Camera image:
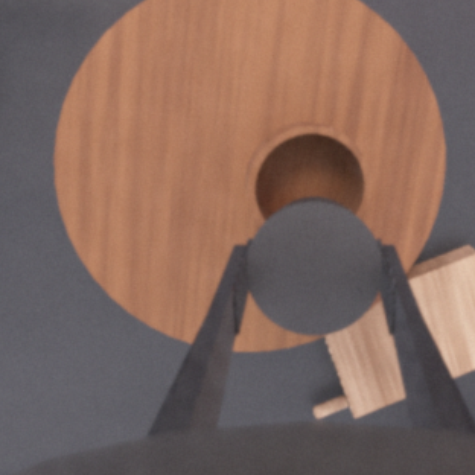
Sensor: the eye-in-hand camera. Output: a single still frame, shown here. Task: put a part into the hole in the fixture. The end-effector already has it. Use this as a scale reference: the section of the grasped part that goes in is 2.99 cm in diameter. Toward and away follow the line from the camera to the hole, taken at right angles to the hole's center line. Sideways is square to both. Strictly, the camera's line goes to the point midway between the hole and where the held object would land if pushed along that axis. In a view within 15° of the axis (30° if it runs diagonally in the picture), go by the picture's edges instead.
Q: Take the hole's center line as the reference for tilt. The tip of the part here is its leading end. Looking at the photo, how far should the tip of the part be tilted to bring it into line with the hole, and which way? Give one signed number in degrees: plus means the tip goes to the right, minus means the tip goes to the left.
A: -5.5°
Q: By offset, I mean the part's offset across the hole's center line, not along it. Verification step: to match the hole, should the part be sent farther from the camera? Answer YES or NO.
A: NO
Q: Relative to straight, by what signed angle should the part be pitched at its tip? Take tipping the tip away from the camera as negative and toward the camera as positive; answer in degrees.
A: +10.6°
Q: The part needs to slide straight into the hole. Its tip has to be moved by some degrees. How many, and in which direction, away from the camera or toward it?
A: 10.6 degrees, toward the camera.
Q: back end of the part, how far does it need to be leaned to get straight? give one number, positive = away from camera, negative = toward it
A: +10.6°
